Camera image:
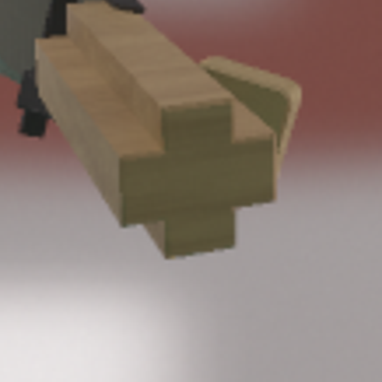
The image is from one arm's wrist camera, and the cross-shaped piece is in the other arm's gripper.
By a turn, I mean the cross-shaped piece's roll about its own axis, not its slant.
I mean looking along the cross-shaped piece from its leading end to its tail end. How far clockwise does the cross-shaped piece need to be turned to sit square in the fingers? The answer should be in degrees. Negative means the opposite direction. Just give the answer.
+17.1
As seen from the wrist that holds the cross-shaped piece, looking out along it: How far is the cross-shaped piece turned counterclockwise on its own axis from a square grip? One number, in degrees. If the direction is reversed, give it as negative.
-17.1
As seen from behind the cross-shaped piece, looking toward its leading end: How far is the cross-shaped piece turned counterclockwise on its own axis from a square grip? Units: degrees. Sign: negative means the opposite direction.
-17.1
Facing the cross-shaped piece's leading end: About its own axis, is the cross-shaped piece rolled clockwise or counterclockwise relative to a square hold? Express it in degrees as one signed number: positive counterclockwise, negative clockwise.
+17.1
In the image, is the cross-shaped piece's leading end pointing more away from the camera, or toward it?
toward
